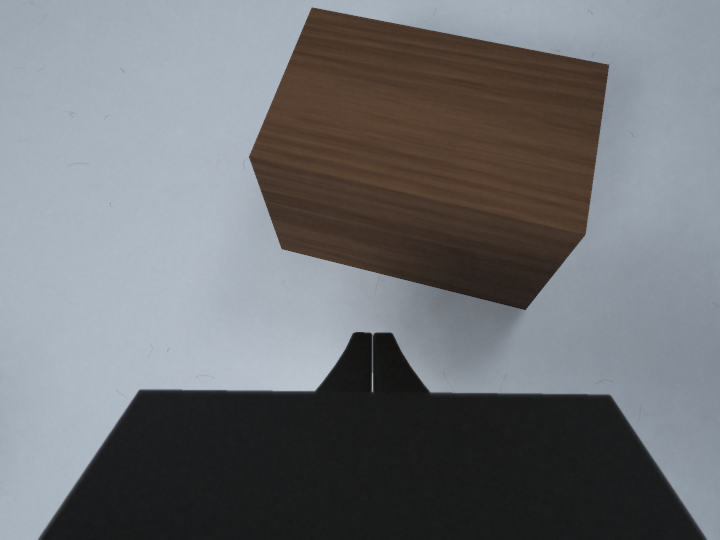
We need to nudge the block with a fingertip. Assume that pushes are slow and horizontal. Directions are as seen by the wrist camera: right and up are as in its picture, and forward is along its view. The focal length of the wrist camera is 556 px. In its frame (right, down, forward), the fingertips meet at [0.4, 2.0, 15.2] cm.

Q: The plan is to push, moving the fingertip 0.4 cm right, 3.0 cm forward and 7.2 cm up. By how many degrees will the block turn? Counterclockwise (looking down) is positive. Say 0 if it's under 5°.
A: -27

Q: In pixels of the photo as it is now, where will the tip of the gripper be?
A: [383, 112]

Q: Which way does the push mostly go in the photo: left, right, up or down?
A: up

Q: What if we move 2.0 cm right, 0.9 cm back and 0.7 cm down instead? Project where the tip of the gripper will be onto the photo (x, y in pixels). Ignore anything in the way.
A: [450, 377]

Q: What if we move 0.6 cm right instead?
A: [394, 344]

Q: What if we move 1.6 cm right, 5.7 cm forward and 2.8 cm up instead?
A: [412, 250]

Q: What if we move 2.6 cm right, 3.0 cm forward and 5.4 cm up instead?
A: [449, 166]
